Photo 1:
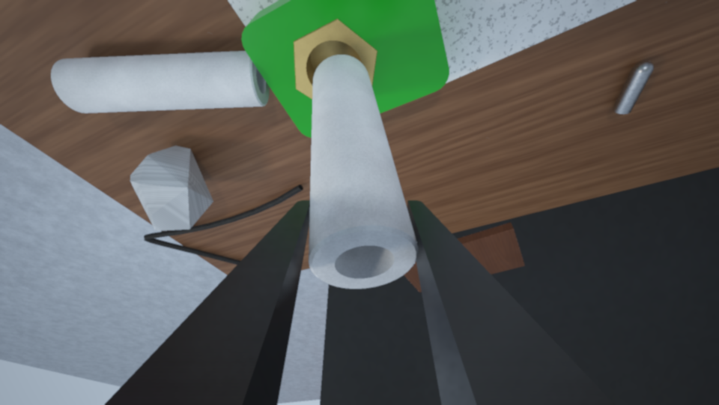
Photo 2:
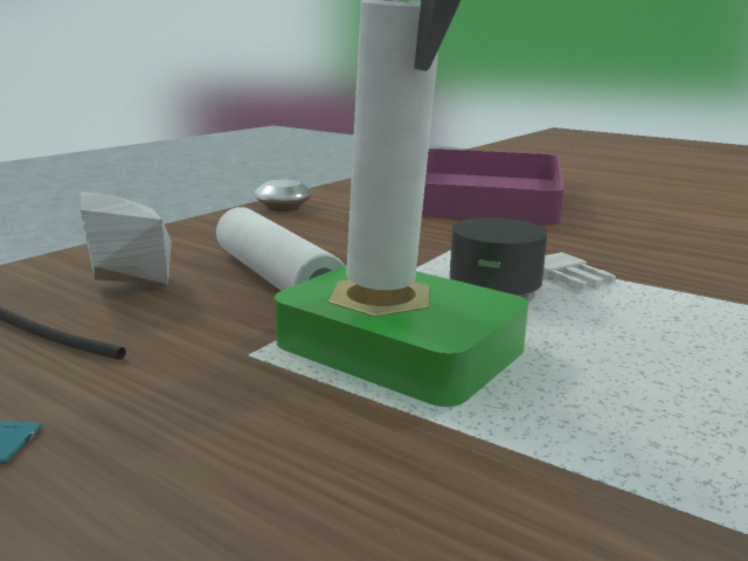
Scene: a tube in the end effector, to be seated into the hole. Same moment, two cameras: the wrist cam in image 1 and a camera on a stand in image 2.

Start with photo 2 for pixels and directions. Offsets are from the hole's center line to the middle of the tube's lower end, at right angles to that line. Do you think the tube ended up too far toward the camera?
Yes
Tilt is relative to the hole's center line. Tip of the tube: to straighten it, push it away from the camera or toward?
Toward
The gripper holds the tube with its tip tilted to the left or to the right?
The tip is tilted to the left.
